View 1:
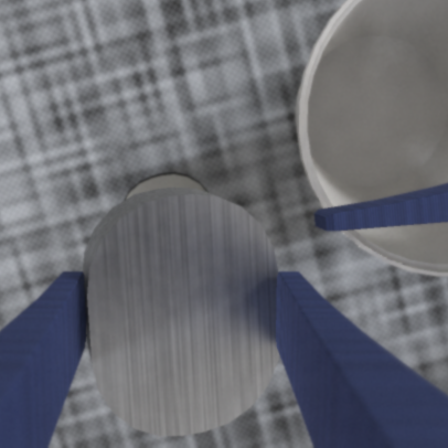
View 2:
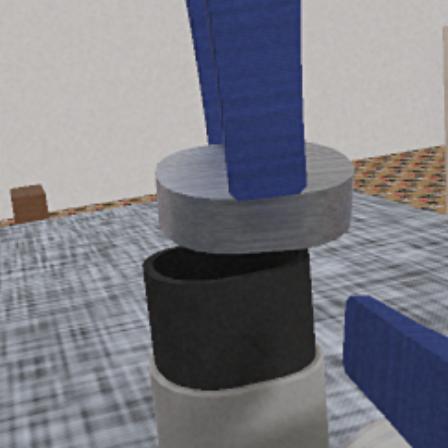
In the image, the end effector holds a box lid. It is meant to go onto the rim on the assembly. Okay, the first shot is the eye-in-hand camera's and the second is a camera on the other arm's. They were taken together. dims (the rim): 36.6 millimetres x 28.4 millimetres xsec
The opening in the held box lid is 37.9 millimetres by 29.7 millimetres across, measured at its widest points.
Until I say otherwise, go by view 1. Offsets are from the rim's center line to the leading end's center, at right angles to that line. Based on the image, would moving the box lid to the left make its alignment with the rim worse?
Yes

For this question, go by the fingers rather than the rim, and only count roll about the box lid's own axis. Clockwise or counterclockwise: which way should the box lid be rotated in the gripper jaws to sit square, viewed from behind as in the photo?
Clockwise

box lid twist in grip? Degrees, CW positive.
-3°

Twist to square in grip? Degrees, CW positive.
+3°

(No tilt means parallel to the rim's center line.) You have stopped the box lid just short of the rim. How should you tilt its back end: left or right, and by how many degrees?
Left, 12°

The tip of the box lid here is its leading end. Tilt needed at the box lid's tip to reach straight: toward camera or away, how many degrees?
Toward, 2°

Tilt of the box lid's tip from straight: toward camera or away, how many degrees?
Away, 2°

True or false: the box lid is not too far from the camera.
True

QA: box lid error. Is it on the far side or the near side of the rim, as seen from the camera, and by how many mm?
Near side, 7.2 mm

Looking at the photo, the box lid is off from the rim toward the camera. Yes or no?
Yes

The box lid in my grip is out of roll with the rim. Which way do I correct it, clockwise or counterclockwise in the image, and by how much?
Counterclockwise, by 12°.
